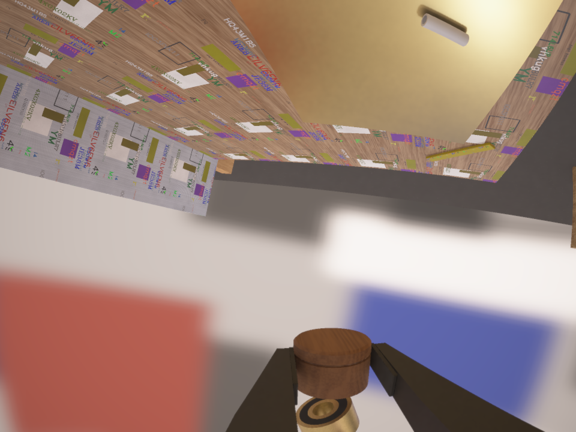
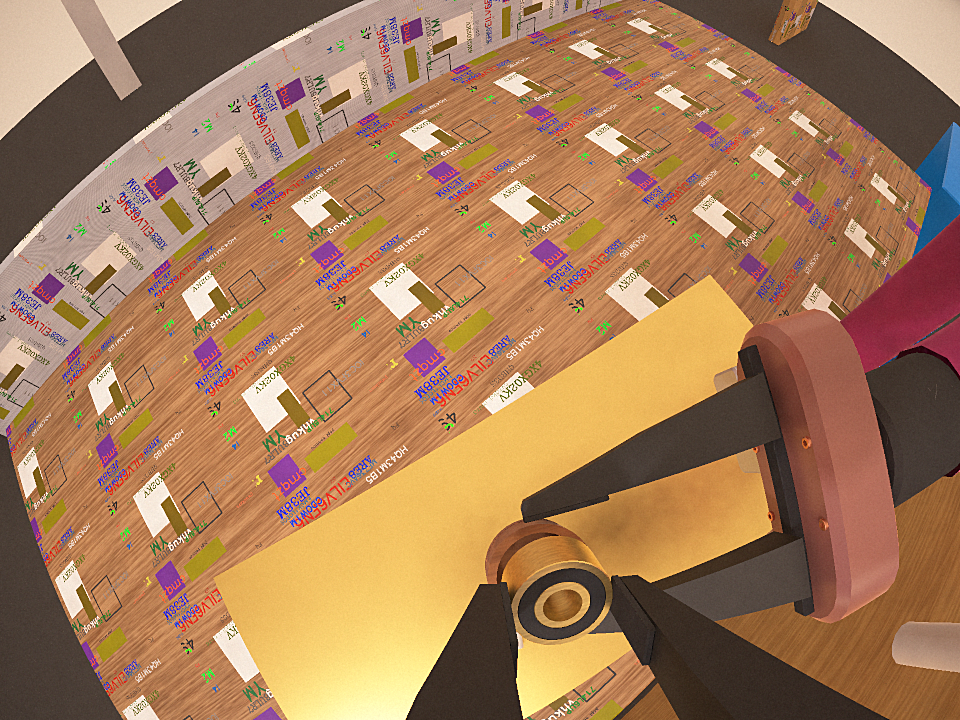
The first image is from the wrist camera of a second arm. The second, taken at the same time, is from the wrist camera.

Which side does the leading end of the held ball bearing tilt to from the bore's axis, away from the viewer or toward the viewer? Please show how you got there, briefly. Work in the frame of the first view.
Leading end at [323, 408]
10 mm back along its center line: [328, 421]
If it were straight, that would be at [322, 422]
The difference has a component of 0.7 px away from the viewer
At about 1.01 px/mm, that's 0.7 / 1.01 = 0.7 mm
Its back end leans asin(0.7 / 10) = 4° that way, so its leading end points toward the viewer
Answer: Toward
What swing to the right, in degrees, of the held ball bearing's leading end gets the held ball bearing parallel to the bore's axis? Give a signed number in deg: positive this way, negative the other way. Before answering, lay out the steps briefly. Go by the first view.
Leading end at [323, 408]
10 mm back along its center line: [328, 421]
If it were straight, that would be at [322, 422]
The difference has a component of 6.4 px to the right
At about 1.85 px/mm, that's 6.4 / 1.85 = 3.5 mm
Its back end leans asin(3.5 / 10) = 20° that way, so its leading end points to the left
Answer: 20
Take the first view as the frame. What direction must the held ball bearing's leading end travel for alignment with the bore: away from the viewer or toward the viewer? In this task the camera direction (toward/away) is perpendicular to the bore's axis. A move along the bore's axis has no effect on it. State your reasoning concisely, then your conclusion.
The first view: leading end at [323, 408], bore at [330, 380]
The second view: leading end at [550, 578], bore at [542, 576]
Let g be the gap along the axis, d the offset away from the first view's camera, and s the offset to the right in the first view
s ≈ -3.0 mm
In the first view it looks 16.0 mm out along the axis: 0.88 g - 0.47 d - 0.01 s = 16.0
In the second view it looks 1.7 mm across the axis (right is positive): -0.98 d - 0.18 s = 1.7
Solving: g = 17.5 mm, d = -1.2 mm
Answer: Away
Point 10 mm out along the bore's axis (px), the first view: [329, 396]
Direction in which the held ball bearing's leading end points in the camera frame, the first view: [-0.35, -0.94, 0.05]
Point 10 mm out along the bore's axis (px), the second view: [546, 582]
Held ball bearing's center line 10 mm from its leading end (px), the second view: [558, 595]
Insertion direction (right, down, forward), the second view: [-0.03, 0.22, 0.97]
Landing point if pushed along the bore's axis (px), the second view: [541, 567]
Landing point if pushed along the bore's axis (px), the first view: [324, 381]
